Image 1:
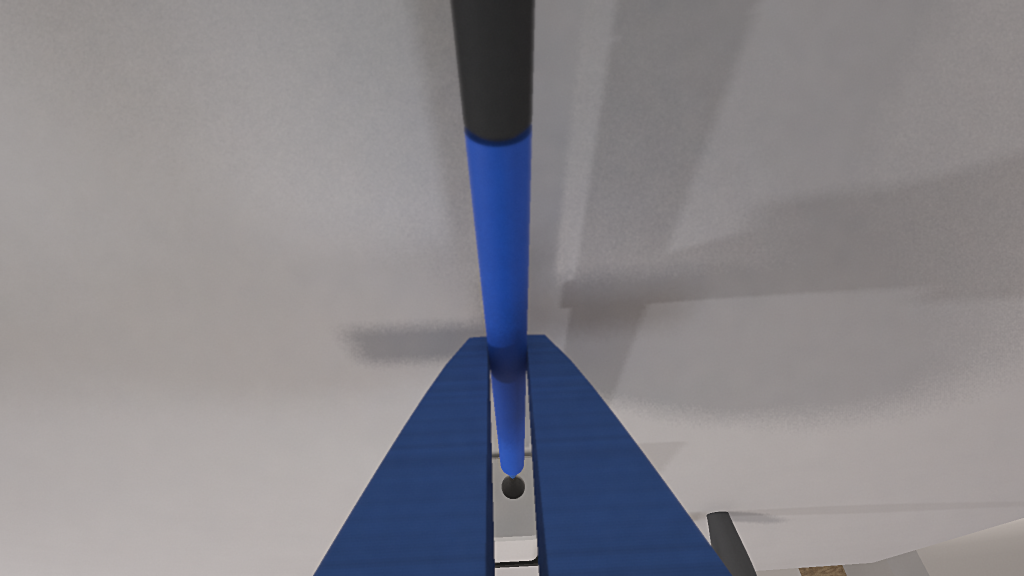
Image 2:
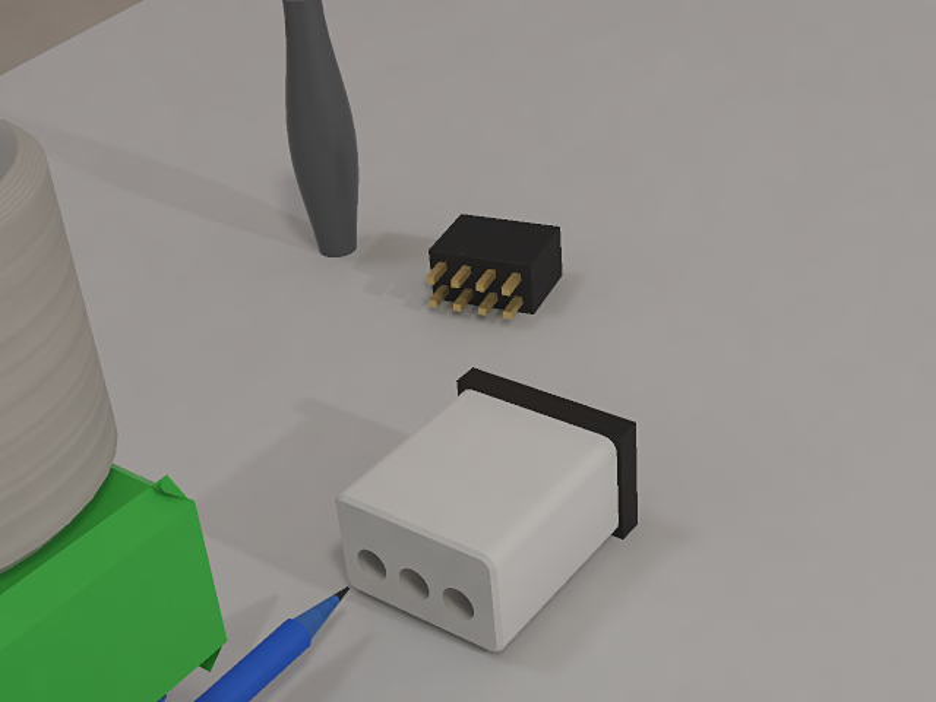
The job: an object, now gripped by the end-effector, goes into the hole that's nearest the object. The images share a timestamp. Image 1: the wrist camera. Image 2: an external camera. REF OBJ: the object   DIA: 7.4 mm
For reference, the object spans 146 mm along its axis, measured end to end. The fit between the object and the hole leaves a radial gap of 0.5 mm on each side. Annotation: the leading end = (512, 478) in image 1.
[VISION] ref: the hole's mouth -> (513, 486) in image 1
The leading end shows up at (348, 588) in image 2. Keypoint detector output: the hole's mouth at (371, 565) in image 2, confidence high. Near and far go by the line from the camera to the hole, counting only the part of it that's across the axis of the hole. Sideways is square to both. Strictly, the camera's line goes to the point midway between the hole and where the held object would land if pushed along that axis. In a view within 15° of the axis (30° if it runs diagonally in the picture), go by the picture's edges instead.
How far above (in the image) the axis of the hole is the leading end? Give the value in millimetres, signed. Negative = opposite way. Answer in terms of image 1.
0
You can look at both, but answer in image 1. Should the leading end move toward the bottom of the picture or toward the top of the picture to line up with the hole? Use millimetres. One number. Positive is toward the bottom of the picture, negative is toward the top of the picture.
0
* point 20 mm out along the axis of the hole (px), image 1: (512, 469)
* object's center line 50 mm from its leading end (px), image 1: (510, 420)
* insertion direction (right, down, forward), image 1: [0.02, 0.63, 0.78]
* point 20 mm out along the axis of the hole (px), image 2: (311, 619)
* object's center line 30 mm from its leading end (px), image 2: (252, 673)
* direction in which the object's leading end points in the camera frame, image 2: [0.59, -0.48, 0.65]
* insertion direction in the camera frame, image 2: [0.59, -0.48, 0.65]
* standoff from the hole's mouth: 8 mm
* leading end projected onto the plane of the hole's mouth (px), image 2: (371, 566)
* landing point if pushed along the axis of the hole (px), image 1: (513, 485)
